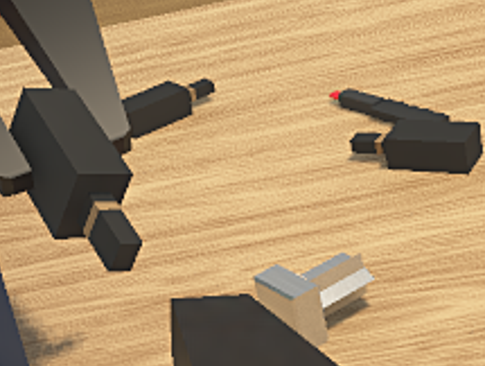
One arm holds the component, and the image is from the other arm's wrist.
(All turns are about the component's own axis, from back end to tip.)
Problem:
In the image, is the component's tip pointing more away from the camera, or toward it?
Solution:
toward

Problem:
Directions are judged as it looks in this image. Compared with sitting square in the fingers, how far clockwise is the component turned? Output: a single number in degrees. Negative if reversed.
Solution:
25
